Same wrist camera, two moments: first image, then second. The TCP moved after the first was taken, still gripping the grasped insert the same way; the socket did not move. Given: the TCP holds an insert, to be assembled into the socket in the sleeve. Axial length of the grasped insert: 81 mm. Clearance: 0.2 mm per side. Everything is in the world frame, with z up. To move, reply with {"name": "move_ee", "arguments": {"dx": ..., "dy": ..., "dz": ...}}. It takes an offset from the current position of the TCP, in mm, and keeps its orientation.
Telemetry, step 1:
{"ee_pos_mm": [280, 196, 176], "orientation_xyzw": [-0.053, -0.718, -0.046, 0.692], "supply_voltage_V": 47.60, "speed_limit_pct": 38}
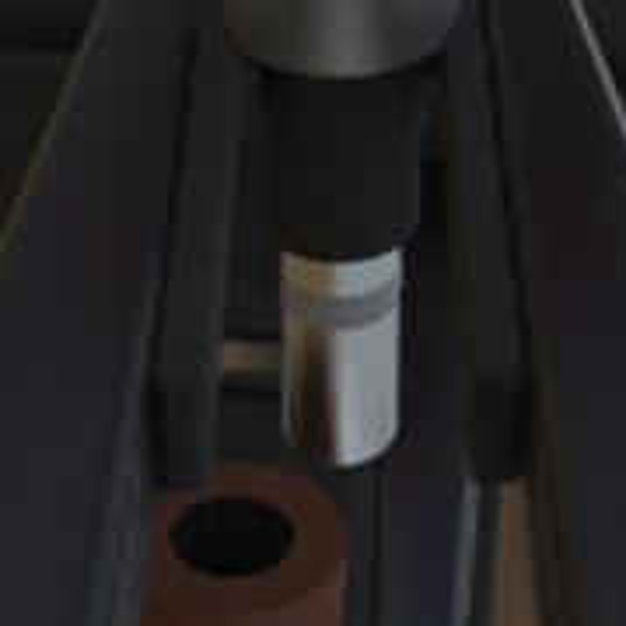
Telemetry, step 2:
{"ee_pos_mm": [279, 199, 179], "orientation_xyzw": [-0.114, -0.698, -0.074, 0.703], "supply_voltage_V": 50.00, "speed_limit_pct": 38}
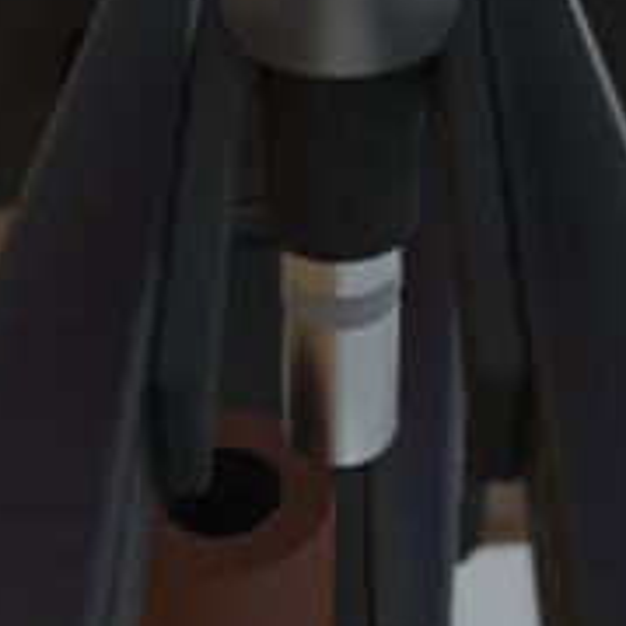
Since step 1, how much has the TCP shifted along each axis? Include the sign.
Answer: [-1, 3, 3]
